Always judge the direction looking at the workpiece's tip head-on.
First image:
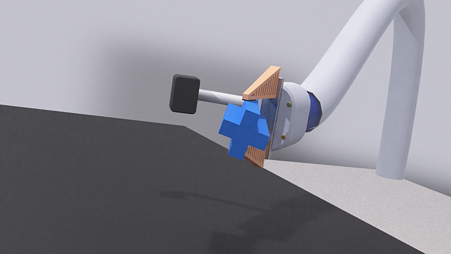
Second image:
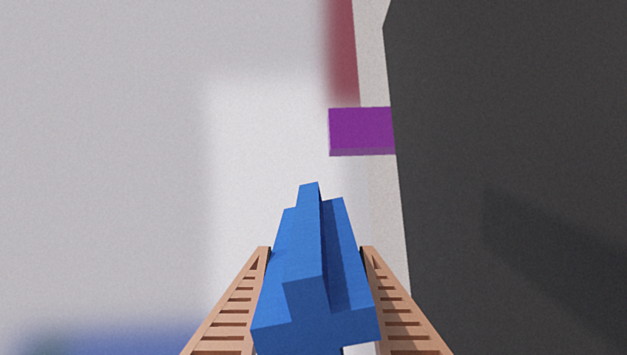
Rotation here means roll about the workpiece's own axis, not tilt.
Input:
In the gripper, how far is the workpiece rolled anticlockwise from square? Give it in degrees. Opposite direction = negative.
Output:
-12.1
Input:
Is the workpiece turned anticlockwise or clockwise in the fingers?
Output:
clockwise
